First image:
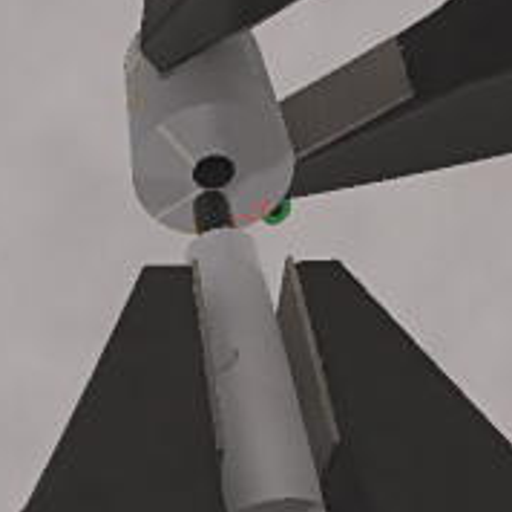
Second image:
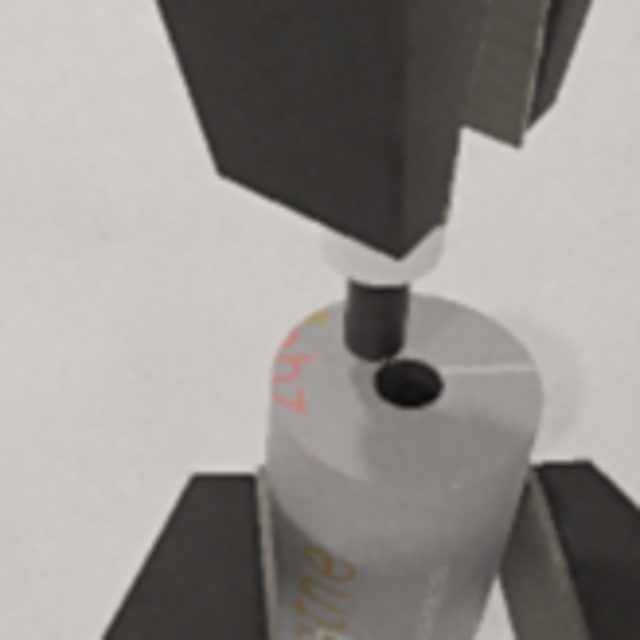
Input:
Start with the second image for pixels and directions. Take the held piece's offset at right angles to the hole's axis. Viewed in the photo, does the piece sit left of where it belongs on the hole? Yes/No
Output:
Yes
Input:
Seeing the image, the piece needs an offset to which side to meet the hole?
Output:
The right
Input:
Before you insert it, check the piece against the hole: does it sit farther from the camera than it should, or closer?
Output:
Farther
